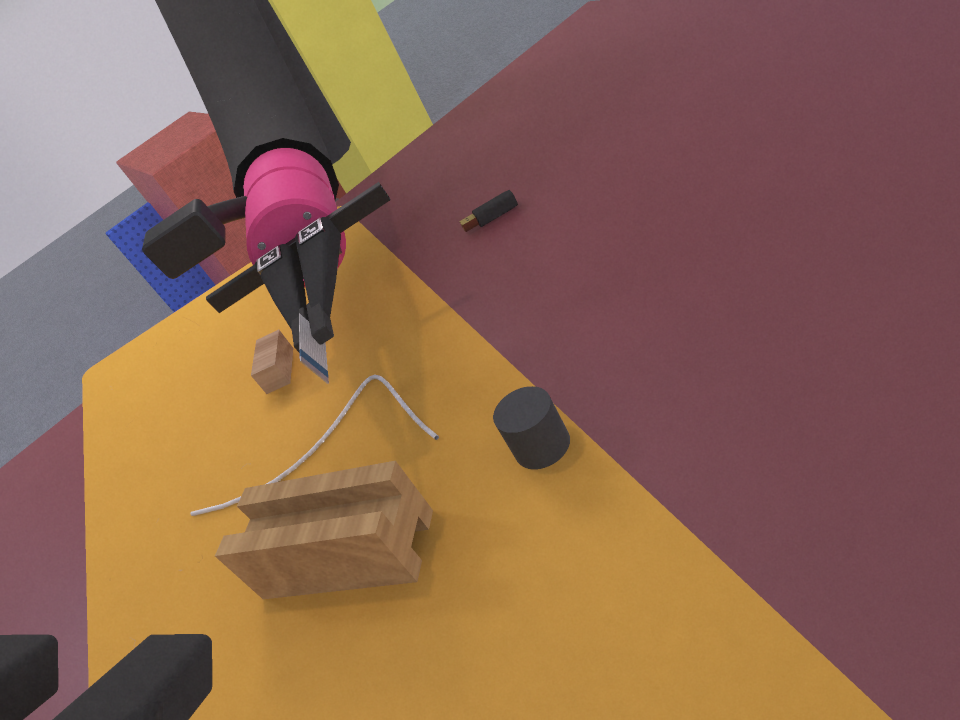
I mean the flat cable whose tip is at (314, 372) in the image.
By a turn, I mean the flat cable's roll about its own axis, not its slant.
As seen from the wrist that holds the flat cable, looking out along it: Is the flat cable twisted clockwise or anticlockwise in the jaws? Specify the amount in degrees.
clockwise, 7.9°
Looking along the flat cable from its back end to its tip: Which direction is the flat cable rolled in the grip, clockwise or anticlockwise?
clockwise
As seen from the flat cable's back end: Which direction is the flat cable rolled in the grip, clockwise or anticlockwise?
clockwise
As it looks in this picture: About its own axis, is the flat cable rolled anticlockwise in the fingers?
yes
